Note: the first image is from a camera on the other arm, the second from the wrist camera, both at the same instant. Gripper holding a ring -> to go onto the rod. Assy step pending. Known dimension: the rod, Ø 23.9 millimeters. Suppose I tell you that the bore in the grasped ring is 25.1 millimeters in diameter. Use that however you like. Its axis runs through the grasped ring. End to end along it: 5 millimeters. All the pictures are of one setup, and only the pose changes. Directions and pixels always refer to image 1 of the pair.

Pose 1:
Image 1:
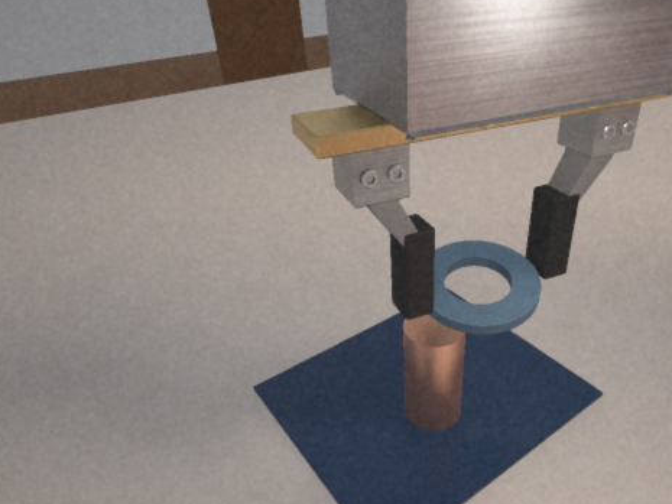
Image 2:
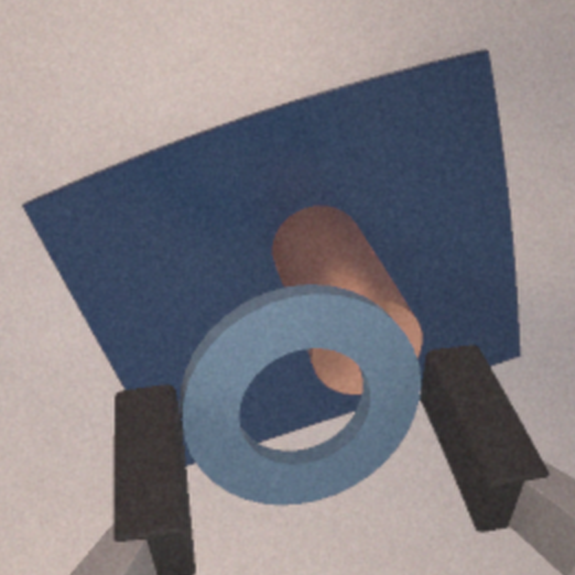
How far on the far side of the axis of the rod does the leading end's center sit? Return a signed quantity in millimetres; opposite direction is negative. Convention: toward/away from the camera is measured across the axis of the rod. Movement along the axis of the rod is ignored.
8.1
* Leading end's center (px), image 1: (476, 288)
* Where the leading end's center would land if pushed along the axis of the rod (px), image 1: (474, 314)

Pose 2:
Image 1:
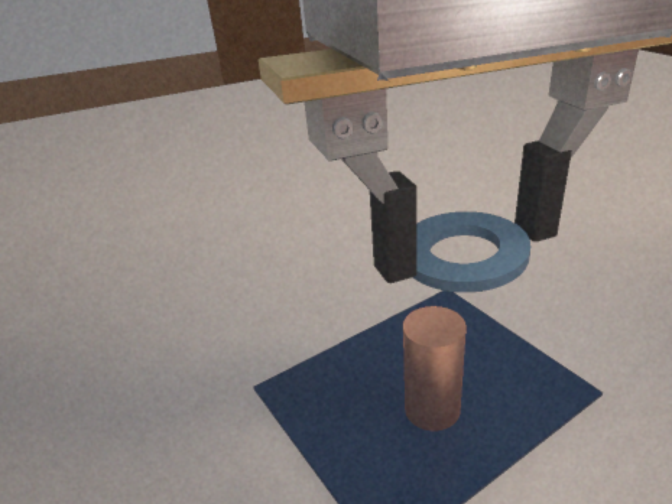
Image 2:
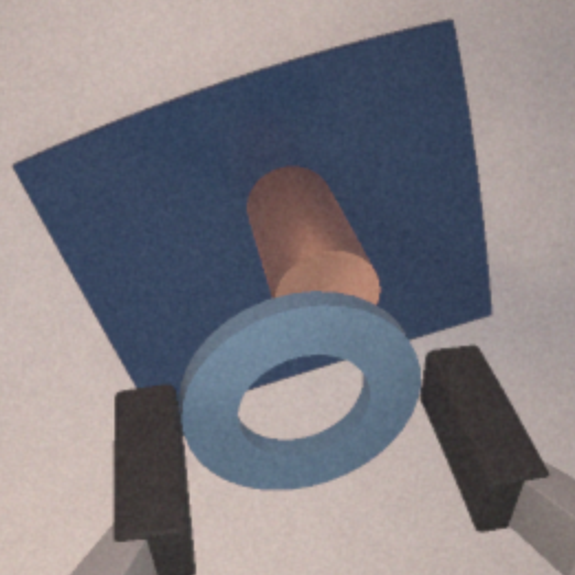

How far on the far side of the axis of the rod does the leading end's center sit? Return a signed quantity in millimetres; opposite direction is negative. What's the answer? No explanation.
6.9
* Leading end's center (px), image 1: (463, 254)
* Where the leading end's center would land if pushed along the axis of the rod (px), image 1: (460, 315)

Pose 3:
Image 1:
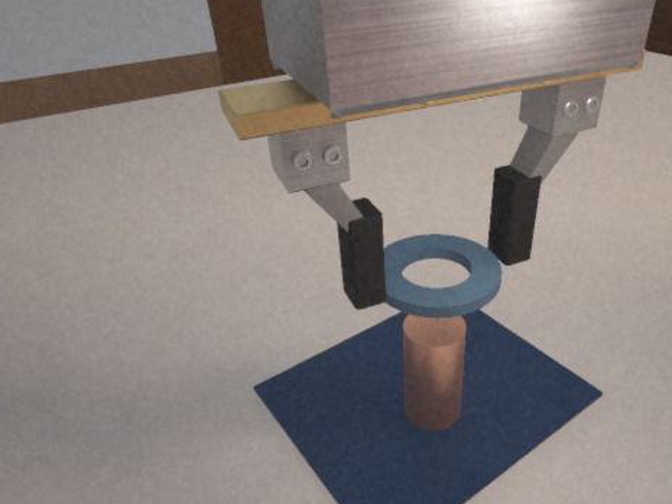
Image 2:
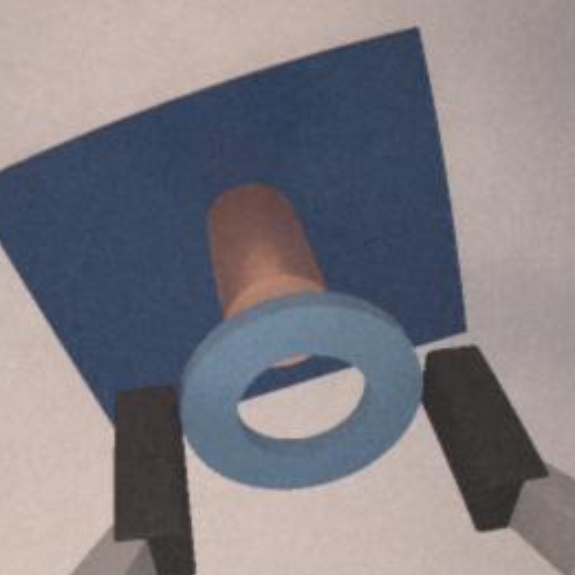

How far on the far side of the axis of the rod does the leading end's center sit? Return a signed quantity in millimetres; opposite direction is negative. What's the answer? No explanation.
0.0
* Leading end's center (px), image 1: (435, 277)
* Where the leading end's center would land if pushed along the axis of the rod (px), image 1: (434, 325)

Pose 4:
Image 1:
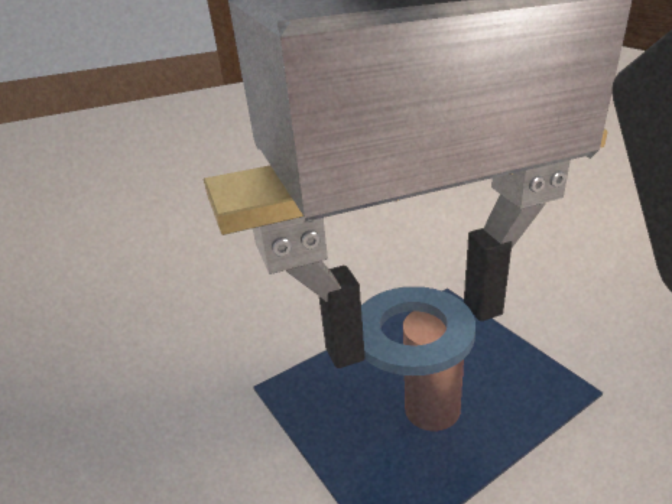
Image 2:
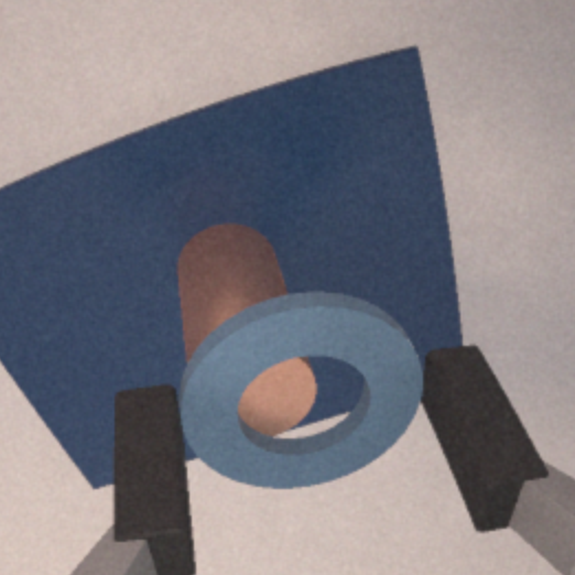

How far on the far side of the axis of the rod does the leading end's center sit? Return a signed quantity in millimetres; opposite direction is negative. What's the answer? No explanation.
-4.0
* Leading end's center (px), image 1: (413, 332)
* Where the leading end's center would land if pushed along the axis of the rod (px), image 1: (413, 332)

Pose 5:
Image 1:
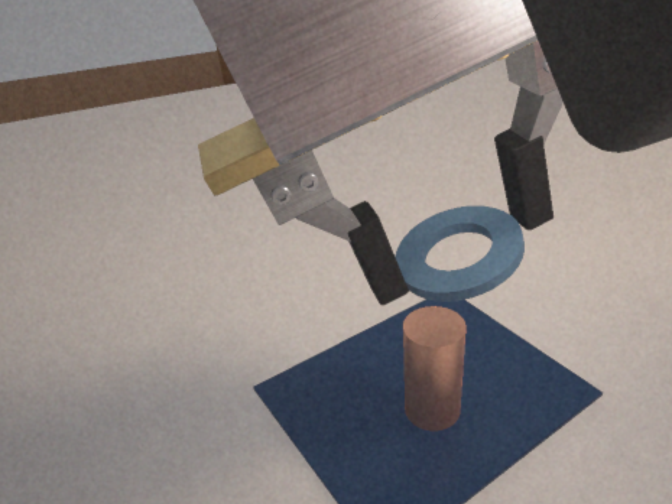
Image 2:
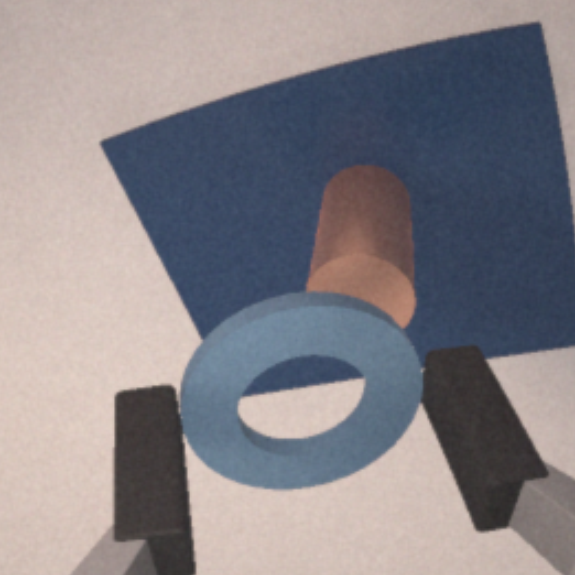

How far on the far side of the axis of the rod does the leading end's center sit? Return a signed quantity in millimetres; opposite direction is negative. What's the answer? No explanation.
6.0
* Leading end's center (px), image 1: (459, 255)
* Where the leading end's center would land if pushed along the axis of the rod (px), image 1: (456, 316)

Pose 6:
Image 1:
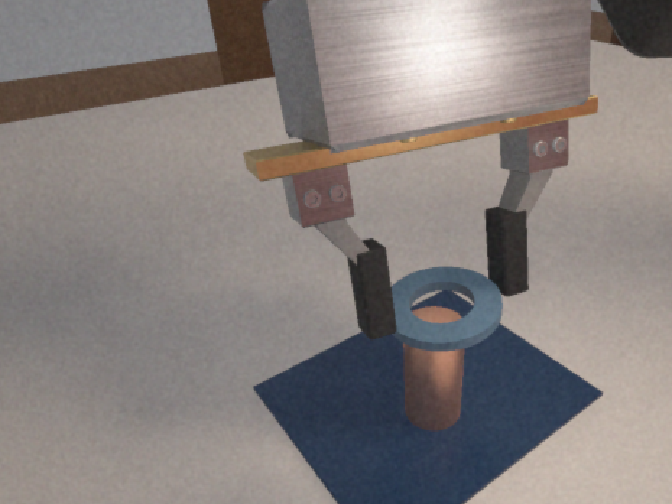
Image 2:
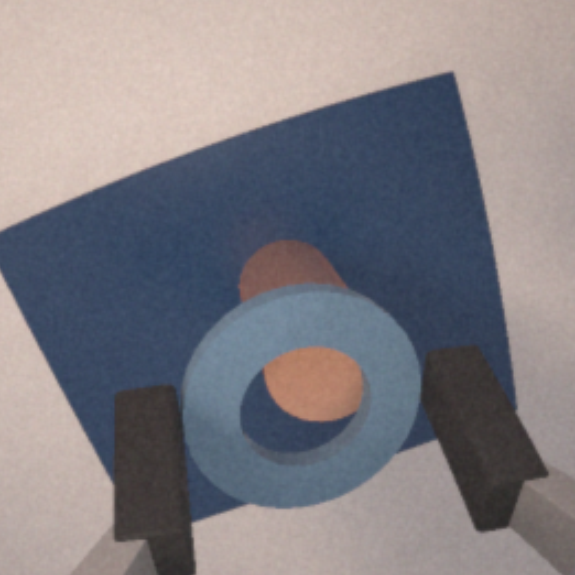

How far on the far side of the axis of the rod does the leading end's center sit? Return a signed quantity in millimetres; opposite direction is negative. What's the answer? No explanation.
6.8
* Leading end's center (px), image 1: (442, 310)
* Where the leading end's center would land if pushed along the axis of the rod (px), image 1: (442, 314)
